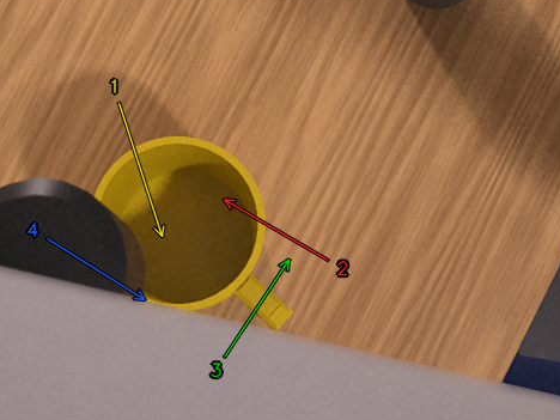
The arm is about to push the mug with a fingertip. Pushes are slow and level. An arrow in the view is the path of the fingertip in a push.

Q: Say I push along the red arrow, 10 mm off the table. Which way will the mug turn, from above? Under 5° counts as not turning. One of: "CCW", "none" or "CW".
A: CCW
